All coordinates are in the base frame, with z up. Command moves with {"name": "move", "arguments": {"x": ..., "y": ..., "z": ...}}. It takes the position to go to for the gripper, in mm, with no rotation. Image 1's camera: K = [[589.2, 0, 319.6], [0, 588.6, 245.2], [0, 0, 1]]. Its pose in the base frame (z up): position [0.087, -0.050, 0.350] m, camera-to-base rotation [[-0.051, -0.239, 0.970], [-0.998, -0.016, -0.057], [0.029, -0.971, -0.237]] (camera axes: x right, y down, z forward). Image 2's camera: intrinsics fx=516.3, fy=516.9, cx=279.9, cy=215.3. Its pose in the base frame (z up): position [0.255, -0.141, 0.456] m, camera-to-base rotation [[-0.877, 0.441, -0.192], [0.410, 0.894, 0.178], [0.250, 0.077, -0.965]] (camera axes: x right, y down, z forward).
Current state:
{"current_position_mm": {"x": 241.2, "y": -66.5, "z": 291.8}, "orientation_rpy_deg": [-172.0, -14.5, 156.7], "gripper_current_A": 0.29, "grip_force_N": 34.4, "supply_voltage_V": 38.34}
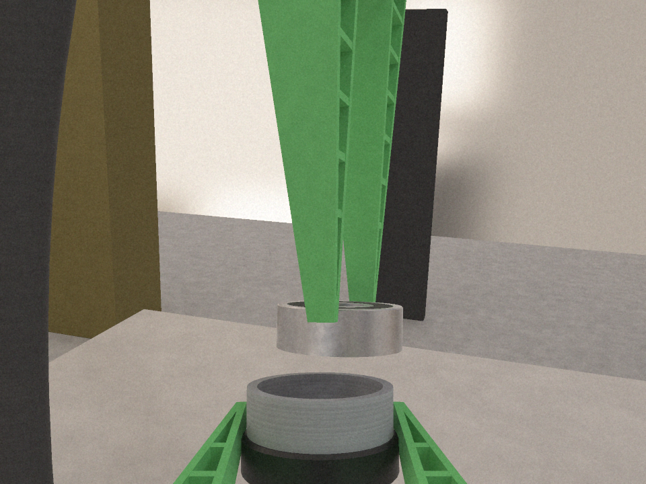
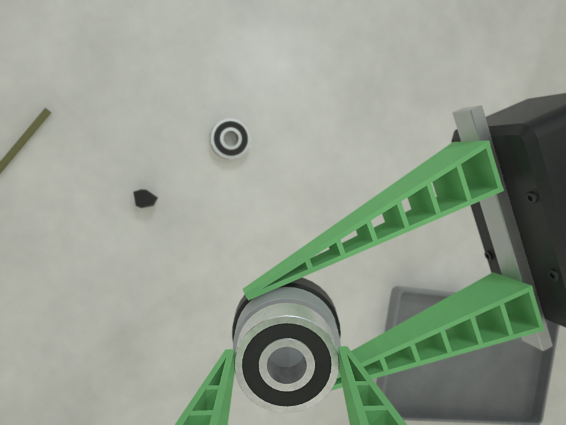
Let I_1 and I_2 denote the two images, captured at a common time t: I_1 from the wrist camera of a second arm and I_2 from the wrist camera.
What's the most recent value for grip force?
34.4 N

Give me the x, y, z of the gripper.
{"x": 241.2, "y": -66.5, "z": 291.8}
